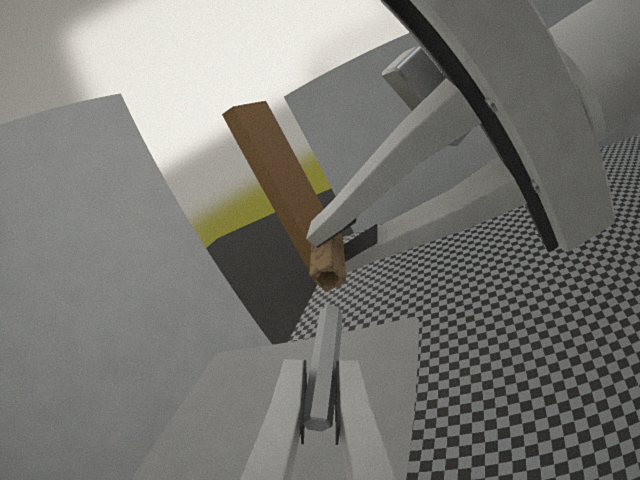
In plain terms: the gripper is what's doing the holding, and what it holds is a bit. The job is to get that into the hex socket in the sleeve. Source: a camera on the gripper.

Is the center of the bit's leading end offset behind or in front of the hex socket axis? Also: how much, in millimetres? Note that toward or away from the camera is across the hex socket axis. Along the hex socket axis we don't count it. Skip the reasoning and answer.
4 mm behind

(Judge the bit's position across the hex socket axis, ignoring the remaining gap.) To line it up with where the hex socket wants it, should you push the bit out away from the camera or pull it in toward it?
Pull in

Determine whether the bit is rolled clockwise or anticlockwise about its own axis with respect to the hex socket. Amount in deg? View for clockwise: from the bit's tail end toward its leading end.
12 deg clockwise

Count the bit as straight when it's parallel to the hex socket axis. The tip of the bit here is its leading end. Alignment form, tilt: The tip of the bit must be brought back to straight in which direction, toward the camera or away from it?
The tip must be brought back 8° toward the camera.

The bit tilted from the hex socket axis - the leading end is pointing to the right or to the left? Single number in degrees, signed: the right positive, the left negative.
5

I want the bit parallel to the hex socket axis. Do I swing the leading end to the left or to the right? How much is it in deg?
5 deg left
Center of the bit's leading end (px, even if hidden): (331, 312)
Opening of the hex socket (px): (328, 279)
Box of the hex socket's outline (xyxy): [317, 271, 338, 286]
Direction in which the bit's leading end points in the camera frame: [0.11, -0.45, 0.88]
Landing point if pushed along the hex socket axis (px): (331, 287)
